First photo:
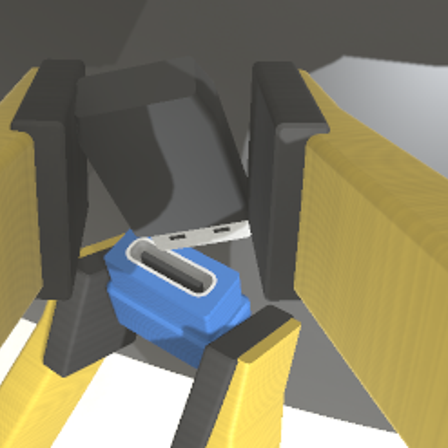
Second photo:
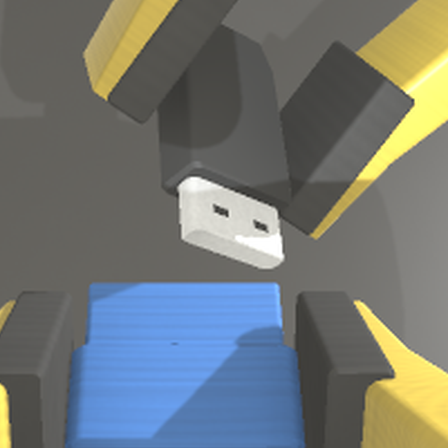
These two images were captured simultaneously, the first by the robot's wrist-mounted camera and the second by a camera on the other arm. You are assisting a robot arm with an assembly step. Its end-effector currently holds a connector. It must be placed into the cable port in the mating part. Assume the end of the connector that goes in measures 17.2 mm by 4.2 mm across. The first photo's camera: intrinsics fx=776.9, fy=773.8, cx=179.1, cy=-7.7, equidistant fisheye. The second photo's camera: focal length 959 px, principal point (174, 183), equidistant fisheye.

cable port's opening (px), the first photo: (170, 266)
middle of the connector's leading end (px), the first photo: (204, 234)
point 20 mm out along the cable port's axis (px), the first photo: (156, 202)
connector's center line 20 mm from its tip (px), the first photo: (174, 172)
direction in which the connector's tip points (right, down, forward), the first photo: [0.25, 0.71, 0.65]
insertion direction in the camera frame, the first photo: [0.11, 0.80, 0.59]
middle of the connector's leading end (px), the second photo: (234, 250)
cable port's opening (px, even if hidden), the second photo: (183, 309)
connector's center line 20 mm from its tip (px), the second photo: (222, 138)
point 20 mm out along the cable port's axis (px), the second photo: (182, 198)
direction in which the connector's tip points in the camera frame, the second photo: [0.05, 0.82, -0.56]
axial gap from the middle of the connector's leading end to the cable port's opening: 12.5 mm
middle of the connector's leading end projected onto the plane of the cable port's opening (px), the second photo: (238, 321)
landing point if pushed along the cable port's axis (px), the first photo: (210, 273)
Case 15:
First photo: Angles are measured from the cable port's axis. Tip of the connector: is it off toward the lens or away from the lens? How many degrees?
Away from the lens, 4.7°
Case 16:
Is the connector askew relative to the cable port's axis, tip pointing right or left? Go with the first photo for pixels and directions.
right
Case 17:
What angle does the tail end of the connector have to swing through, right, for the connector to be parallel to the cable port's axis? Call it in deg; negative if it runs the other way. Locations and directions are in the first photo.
9.0
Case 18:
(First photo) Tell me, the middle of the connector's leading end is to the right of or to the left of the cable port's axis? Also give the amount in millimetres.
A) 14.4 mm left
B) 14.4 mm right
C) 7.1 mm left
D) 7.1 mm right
D
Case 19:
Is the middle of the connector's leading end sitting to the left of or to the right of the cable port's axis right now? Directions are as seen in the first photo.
right
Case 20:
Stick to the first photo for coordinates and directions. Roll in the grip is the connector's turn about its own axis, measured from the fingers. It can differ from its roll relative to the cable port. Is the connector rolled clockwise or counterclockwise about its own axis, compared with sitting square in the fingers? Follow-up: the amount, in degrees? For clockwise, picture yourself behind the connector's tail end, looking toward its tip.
1.6° counterclockwise
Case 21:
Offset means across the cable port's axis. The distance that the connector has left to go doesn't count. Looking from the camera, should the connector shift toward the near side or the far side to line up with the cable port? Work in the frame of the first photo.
Far side
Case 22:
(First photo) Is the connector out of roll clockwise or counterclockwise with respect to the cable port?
counterclockwise
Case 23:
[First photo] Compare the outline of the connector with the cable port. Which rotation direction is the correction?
Clockwise
